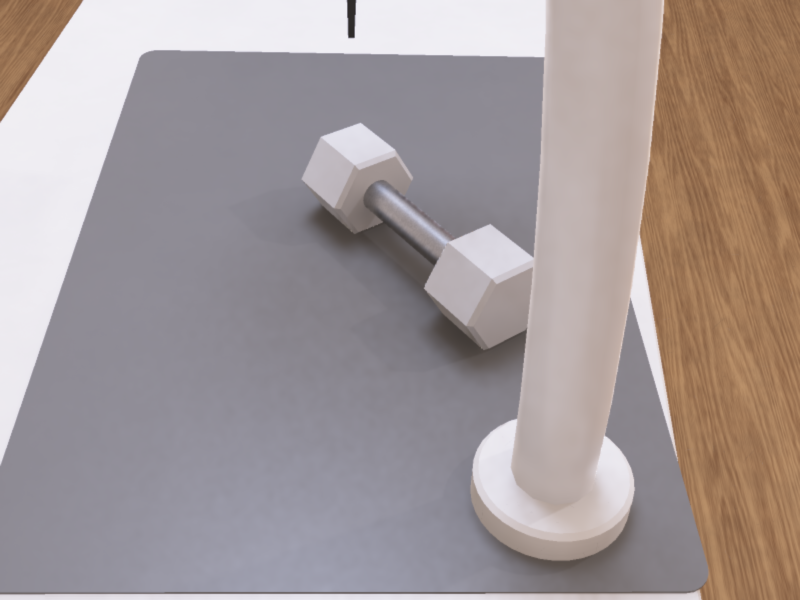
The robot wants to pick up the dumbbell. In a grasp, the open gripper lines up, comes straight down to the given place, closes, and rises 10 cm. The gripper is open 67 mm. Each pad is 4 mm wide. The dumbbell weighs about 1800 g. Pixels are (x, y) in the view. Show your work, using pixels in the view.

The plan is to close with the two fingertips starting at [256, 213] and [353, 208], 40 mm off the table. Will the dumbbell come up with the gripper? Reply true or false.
Way in: clear.
Between the pads: nothing. They close 13 mm to the side of it.
Answer: false
